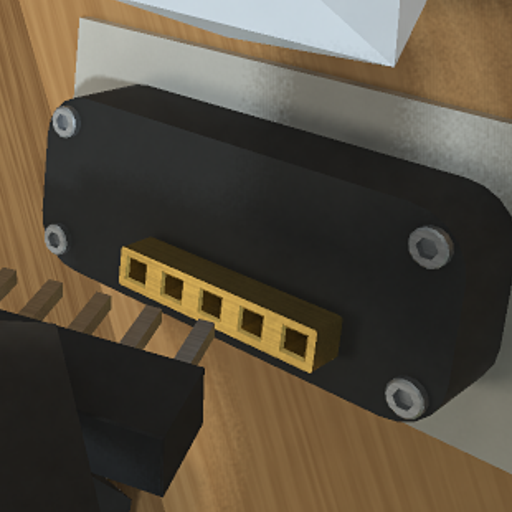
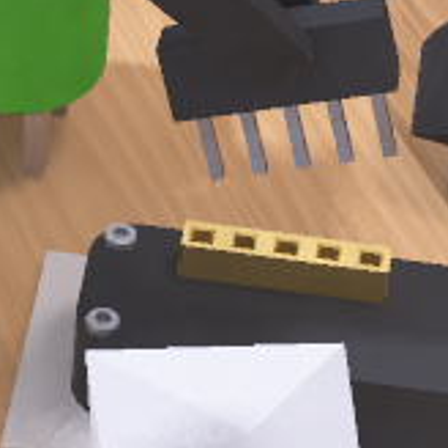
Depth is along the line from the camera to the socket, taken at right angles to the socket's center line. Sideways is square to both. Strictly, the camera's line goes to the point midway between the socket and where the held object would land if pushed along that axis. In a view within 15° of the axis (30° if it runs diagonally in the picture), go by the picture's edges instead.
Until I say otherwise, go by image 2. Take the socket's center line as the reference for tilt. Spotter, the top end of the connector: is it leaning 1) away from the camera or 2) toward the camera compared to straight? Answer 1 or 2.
1

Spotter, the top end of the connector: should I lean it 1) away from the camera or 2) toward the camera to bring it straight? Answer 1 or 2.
2

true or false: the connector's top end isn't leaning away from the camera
false

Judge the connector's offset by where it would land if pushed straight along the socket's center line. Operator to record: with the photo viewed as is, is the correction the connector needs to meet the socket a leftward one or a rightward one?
Leftward

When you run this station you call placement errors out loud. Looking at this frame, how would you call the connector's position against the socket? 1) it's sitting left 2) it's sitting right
2

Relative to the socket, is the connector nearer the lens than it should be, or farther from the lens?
Nearer

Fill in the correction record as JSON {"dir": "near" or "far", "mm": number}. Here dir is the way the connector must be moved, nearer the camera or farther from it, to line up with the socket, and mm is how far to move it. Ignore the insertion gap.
{"dir": "far", "mm": 8.1}

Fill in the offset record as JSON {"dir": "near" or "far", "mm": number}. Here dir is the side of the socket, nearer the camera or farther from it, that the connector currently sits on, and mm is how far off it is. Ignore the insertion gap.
{"dir": "near", "mm": 8.1}

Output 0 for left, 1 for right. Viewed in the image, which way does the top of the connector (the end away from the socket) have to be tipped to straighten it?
1

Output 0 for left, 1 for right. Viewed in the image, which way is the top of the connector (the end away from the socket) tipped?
0
